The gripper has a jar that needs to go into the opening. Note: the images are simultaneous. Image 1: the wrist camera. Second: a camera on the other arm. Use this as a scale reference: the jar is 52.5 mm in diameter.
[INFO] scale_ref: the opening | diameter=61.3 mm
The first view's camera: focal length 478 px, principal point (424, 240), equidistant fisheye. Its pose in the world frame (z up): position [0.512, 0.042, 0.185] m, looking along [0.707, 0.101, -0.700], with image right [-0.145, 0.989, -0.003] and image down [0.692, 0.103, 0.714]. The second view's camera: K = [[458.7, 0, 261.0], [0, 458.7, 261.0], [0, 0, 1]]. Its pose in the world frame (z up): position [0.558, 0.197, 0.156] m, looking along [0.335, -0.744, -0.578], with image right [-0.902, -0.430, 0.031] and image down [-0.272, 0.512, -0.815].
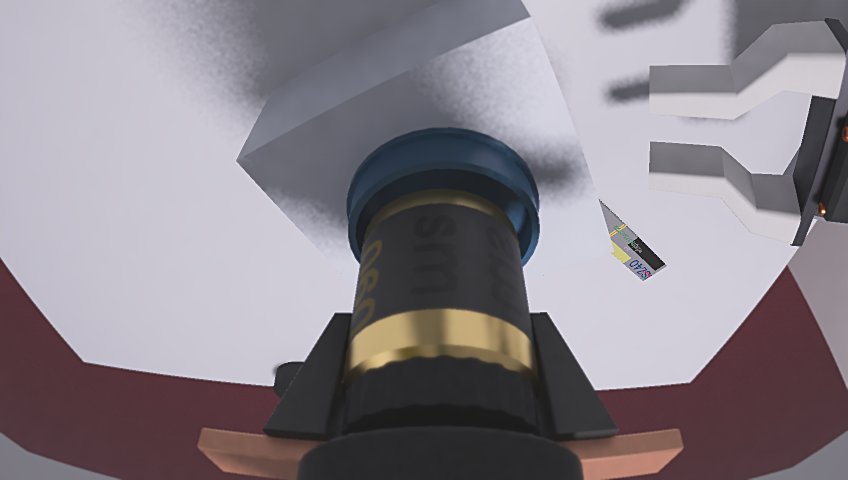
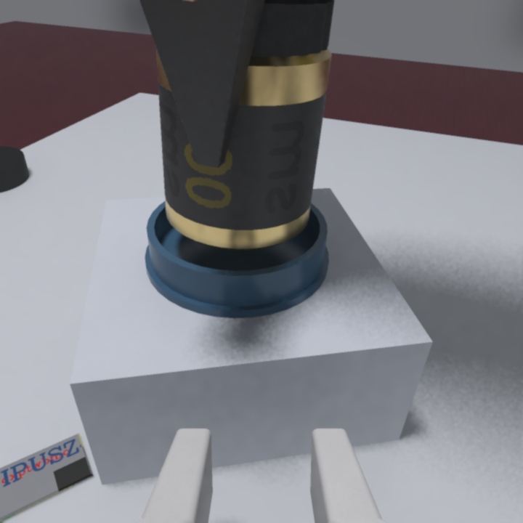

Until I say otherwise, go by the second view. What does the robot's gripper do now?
It's lined up and straight, so push it straight in.
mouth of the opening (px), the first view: (444, 239)
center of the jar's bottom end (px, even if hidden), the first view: (440, 245)
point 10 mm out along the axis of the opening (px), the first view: (445, 261)
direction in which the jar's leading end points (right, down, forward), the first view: [0.02, -0.69, 0.72]
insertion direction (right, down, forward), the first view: [0.00, -0.71, 0.70]
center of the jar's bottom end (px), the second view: (237, 214)
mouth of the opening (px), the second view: (237, 221)
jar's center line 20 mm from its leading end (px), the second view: (239, 164)
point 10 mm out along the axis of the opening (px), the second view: (237, 198)
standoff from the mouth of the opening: 2.4 mm
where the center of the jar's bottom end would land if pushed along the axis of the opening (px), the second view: (237, 220)
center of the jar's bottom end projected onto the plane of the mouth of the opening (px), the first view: (440, 240)
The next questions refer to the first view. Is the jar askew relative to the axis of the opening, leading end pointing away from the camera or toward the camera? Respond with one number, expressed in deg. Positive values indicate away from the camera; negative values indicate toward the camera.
2
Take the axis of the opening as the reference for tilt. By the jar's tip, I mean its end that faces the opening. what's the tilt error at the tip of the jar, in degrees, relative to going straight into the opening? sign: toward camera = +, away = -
-2°
